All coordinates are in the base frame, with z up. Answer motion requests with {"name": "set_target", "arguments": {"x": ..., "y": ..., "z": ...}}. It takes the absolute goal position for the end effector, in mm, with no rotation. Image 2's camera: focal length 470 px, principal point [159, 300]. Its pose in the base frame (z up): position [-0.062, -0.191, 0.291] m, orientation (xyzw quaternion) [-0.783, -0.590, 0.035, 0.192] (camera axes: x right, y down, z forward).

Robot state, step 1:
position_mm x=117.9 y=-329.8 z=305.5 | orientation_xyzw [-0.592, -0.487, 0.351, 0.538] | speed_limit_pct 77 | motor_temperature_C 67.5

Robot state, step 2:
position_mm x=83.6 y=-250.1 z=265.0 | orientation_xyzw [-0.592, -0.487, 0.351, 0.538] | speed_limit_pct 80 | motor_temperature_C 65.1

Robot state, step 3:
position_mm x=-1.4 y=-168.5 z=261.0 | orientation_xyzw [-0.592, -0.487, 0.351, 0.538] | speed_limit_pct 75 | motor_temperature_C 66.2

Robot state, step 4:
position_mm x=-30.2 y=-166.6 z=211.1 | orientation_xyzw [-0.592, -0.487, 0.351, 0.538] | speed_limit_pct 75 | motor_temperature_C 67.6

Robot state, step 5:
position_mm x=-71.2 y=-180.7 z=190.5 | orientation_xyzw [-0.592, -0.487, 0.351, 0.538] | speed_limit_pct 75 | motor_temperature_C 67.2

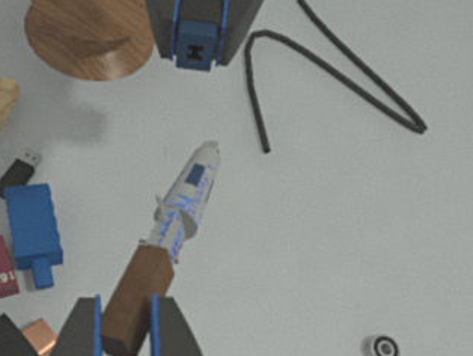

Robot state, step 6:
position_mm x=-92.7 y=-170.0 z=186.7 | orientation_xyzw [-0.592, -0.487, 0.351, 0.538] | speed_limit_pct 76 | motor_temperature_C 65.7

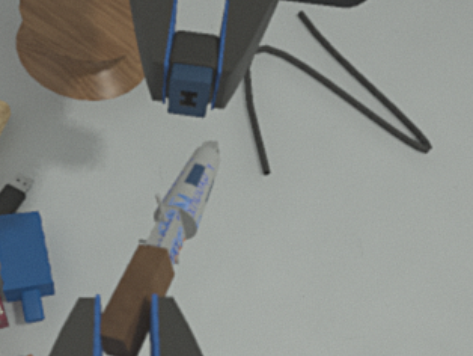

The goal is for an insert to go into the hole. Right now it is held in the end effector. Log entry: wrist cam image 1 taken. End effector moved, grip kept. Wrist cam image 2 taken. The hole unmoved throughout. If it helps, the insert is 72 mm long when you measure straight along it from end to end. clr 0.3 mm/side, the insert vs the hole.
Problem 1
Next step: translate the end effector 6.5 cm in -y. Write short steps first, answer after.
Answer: Now at x=-92.7 y=-170.0 z=186.7
Move by x=0.0 y=-65.0 z=0.0
x: -92.7 + 0.0 = -92.7
y: -170.0 - 65.0 = -235.0
z: 186.7 + 0.0 = 186.7
Answer: {"name": "set_target", "arguments": {"x": -92.7, "y": -235.0, "z": 186.7}}
